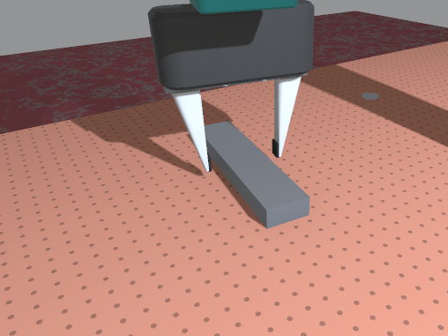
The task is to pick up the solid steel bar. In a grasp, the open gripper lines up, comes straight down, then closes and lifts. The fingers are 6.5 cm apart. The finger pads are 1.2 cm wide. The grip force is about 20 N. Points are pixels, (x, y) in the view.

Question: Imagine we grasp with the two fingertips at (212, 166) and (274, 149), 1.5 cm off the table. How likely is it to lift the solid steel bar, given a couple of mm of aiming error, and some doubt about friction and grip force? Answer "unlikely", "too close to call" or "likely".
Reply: likely
